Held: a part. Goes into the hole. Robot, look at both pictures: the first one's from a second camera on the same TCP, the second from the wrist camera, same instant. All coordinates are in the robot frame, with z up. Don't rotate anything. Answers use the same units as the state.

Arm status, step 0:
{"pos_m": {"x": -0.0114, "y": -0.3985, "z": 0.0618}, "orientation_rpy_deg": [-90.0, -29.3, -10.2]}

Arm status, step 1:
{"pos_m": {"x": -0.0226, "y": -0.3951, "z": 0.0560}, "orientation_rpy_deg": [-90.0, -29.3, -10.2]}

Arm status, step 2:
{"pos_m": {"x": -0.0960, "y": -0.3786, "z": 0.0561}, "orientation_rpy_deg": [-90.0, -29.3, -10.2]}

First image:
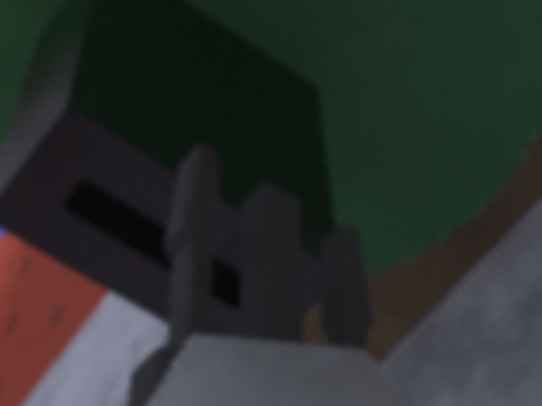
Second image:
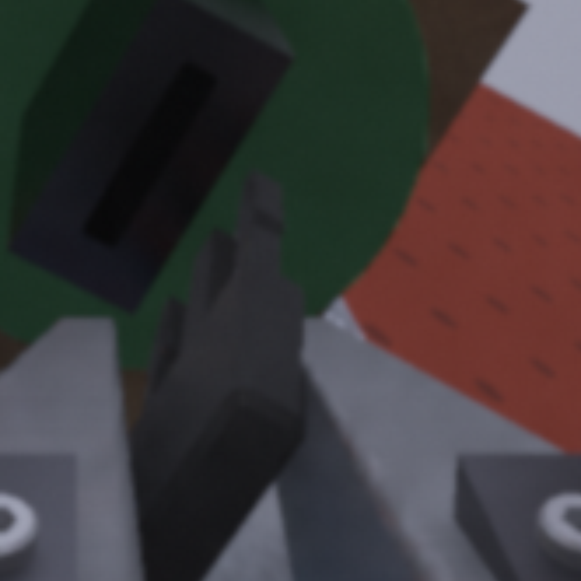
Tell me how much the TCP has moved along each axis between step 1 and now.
{"x": -0.0734, "y": 0.0165, "z": 0.0001}
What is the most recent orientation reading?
[-90.0, -29.3, -10.2]
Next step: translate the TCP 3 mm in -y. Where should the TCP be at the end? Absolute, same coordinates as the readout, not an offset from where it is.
{"x": -0.0960, "y": -0.3816, "z": 0.0561}
